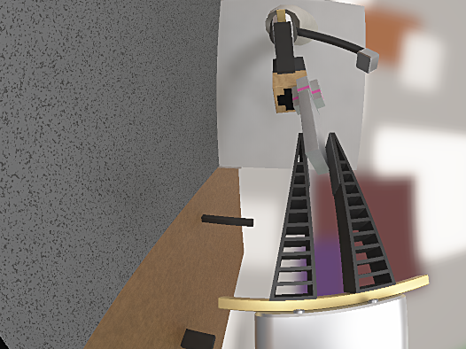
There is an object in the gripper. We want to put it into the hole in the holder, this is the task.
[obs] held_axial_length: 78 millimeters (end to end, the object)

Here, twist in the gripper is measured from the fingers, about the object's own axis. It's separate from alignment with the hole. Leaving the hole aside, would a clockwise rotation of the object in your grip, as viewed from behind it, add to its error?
No
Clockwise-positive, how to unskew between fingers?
+24.0°
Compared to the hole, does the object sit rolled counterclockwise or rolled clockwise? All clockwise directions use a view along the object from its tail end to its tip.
Counterclockwise
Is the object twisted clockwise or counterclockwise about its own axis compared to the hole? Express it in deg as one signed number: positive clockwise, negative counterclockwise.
-19.1
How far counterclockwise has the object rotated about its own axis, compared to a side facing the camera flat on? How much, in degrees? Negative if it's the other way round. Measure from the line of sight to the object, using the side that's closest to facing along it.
11.4
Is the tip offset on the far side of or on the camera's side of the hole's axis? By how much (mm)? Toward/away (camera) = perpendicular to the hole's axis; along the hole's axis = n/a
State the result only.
Camera's side, 14 mm
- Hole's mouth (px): (291, 99)
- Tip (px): (306, 87)
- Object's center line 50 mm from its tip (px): (313, 129)
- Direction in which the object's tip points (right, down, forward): [-0.02, -0.80, 0.60]
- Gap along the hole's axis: 2 mm
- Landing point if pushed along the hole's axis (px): (305, 85)
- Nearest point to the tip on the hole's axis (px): (291, 101)
